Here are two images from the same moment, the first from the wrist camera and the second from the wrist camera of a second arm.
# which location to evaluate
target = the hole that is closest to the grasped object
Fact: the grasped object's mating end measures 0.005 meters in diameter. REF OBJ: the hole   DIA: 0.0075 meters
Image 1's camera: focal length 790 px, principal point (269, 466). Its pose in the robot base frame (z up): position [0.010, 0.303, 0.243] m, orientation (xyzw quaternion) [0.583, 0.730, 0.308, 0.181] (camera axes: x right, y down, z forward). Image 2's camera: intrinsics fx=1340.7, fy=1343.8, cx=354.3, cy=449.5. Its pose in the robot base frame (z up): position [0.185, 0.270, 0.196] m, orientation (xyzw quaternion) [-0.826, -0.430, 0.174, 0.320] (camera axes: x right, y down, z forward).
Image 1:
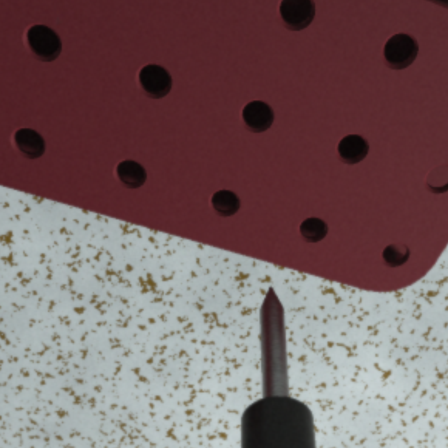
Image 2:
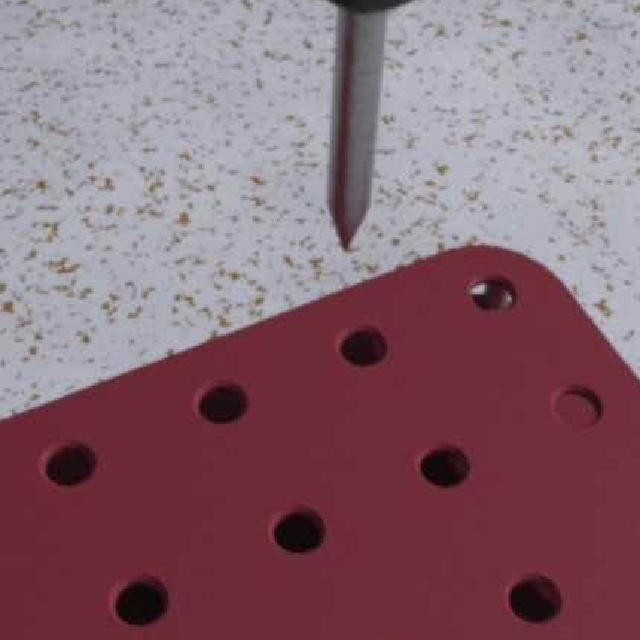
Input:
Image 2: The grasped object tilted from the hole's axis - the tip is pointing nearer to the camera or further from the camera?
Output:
Nearer

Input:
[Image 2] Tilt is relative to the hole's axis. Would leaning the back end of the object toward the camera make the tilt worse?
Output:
No

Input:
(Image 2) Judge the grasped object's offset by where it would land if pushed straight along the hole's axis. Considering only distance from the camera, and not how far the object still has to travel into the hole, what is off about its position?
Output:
It is too far from the camera

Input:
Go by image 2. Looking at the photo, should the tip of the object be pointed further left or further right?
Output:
It should be pointed further left.

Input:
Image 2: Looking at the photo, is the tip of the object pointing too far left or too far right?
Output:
It's pointing too far right.

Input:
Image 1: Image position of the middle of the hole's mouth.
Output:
(256, 116)

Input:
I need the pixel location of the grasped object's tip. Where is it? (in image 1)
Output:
(270, 288)

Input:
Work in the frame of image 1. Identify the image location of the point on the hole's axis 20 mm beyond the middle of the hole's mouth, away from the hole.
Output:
(258, 159)

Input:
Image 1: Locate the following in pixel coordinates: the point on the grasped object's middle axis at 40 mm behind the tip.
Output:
(277, 431)

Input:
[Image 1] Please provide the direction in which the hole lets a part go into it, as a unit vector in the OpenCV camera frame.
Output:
[-0.03, -0.79, 0.61]

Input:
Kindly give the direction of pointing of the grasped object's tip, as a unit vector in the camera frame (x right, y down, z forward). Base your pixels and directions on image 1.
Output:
[-0.03, -0.77, 0.64]

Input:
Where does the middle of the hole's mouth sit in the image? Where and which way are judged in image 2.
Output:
(297, 530)

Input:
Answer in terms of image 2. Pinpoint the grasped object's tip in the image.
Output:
(345, 248)

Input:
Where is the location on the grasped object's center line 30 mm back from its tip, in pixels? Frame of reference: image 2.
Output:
(361, 34)

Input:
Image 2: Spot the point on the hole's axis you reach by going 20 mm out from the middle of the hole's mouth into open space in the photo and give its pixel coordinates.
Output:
(304, 462)

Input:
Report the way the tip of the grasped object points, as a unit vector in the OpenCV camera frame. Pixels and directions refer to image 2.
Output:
[-0.06, 0.56, 0.83]

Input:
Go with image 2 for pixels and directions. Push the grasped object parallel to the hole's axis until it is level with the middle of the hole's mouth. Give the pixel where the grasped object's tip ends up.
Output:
(310, 527)

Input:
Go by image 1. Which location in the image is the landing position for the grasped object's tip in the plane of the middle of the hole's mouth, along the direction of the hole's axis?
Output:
(263, 120)

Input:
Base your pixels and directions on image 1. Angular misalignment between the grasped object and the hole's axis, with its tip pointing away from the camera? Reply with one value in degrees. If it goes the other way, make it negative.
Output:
2

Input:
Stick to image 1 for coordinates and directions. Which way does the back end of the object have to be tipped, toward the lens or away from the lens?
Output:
Away from the lens
